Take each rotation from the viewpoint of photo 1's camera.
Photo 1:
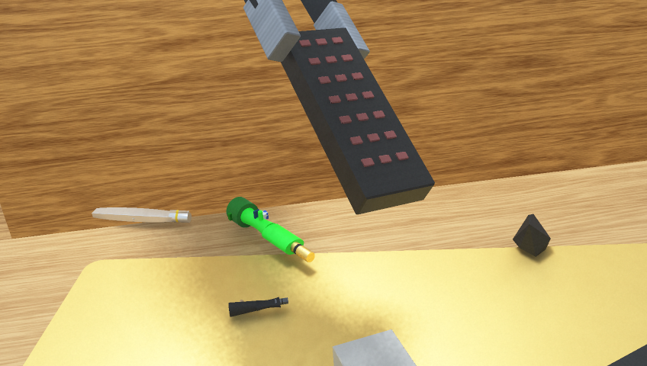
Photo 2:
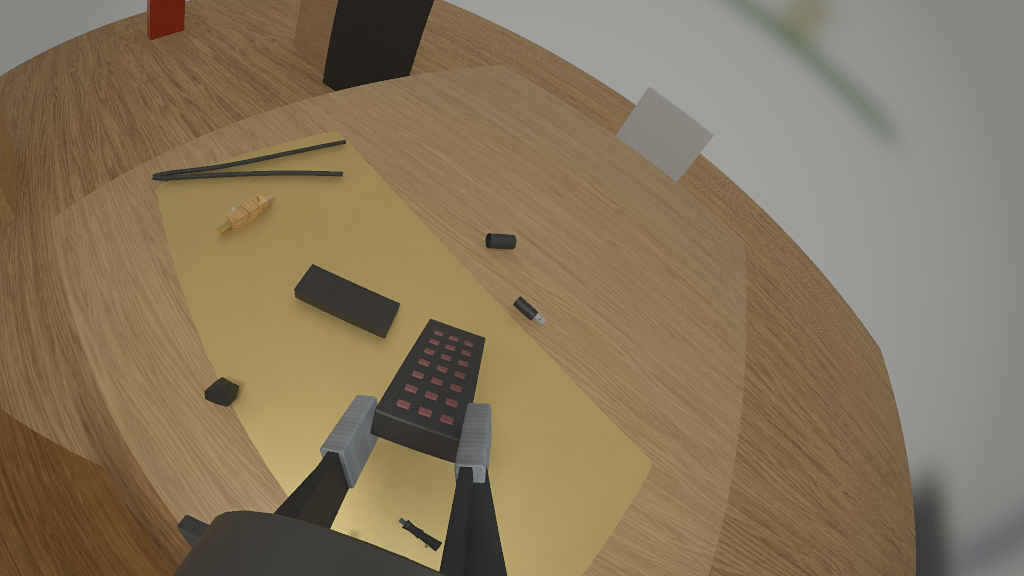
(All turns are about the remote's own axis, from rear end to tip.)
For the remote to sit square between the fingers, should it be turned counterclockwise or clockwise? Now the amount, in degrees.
Clockwise, 19°
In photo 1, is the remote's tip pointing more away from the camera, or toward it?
Toward
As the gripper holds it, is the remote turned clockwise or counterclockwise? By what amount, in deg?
Counterclockwise, 19°
